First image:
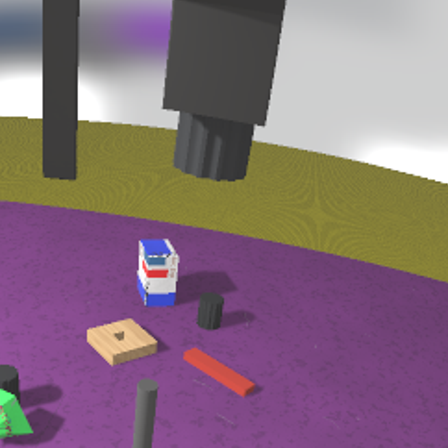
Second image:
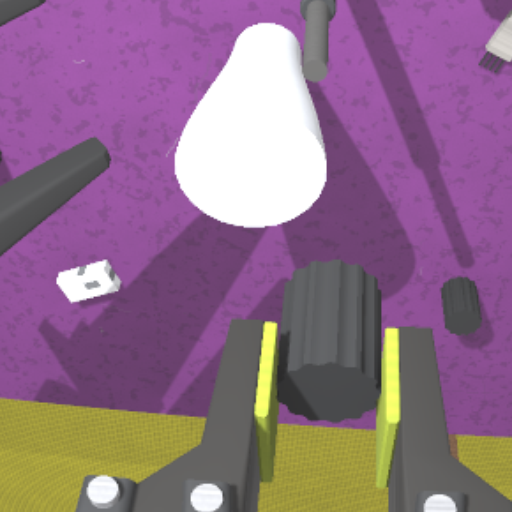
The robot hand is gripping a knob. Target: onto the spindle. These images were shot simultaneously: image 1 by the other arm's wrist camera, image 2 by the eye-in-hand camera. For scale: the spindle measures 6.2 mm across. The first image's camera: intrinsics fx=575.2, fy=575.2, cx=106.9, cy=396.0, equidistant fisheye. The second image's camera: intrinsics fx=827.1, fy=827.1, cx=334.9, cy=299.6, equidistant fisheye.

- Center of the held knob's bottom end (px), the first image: x=209, y=169
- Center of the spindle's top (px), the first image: x=147, y=384
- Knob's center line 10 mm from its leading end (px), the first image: x=215, y=131
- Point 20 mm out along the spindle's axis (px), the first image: x=152, y=326
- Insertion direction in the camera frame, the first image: [-0.03, 0.79, 0.61]
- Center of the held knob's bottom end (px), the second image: x=332, y=292
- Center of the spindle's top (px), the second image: x=314, y=71
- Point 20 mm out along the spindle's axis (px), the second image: x=312, y=115
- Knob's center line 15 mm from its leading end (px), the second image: x=329, y=355
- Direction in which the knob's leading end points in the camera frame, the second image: [0.03, -0.75, 0.66]
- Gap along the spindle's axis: 65 mm
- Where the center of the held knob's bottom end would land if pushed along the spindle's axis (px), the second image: x=334, y=107
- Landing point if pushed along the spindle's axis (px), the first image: x=184, y=381

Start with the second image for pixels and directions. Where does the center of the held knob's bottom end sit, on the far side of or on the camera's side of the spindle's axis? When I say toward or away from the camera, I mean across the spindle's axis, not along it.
Far side

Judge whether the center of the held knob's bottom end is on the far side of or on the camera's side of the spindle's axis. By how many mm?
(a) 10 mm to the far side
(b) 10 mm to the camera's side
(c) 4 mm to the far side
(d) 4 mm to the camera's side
a

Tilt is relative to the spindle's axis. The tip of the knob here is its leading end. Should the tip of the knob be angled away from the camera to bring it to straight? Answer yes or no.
yes
